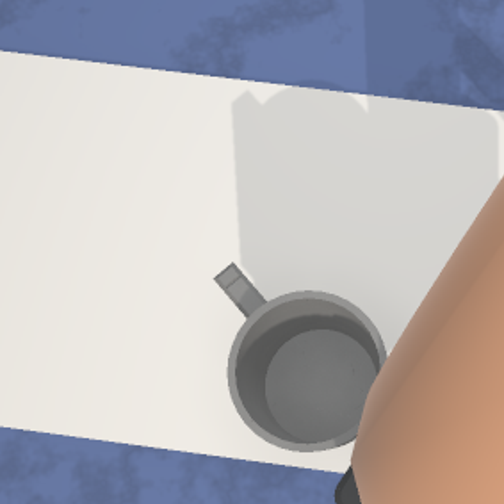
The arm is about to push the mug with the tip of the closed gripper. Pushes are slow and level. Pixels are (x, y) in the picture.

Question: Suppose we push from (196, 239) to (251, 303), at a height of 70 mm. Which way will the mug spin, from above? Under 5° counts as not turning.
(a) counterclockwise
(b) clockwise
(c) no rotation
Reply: c
